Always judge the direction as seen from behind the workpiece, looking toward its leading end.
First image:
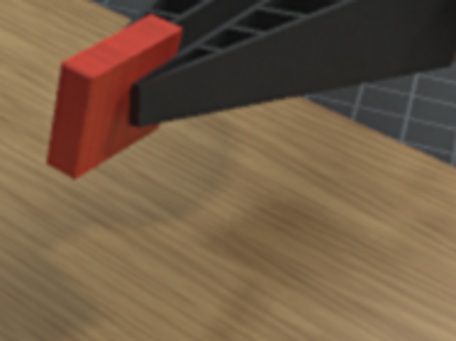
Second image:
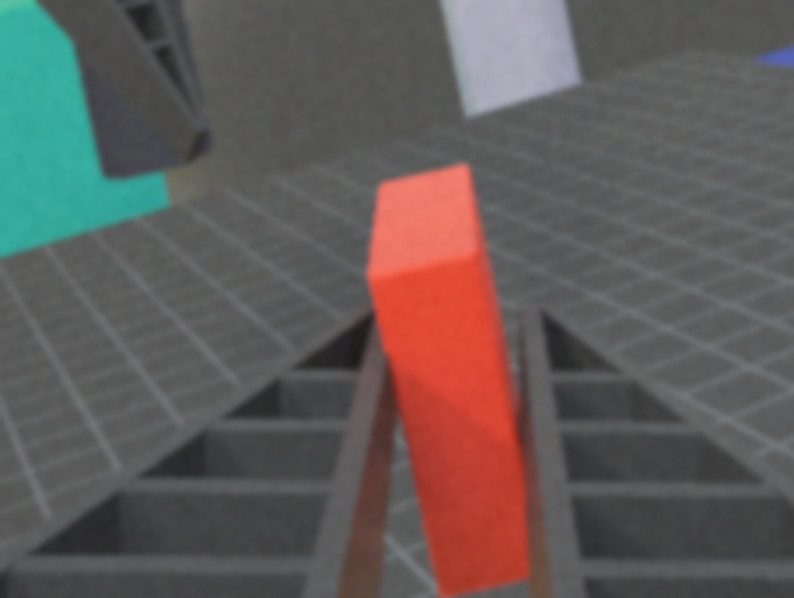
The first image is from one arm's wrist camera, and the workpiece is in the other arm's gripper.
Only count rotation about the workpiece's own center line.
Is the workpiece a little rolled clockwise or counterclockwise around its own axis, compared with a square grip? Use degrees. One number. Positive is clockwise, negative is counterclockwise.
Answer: -13
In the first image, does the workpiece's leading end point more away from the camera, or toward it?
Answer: Toward
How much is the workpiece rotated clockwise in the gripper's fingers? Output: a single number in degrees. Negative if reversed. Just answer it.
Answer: -13
